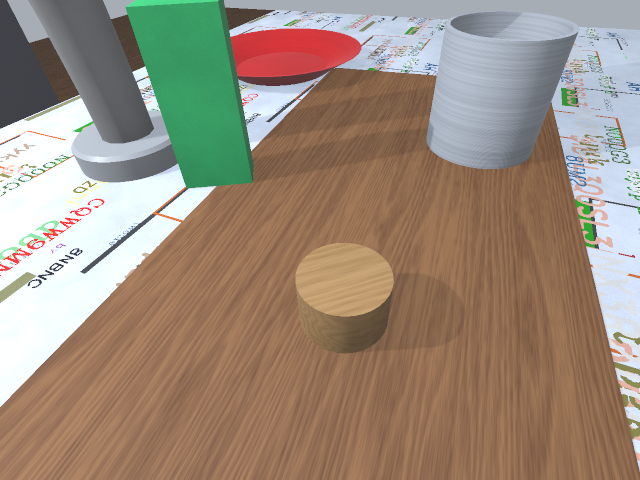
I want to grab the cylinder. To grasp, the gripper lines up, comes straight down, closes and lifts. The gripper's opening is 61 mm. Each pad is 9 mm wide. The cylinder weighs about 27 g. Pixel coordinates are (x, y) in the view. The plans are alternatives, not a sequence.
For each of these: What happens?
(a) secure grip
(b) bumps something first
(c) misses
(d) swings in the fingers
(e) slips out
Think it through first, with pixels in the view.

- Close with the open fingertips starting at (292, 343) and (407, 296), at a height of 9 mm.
Way in: clear.
The fingers overlap it by 19 mm from their tips.
Width at the pads: 42 mm
Once gripped, the pads press on it about 15° from head-on.
Weight: about 27 g
Center of mass: (343, 295), 10 mm horizontally from the middle of where it's gripped
The pads can hold that.
Answer: a

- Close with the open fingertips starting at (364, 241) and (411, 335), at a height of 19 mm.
Way in: clear.
The fingers overlap it by 10 mm from their tips.
They meet a corner or a slope.
That's too steep for friction to hold.
Answer: e
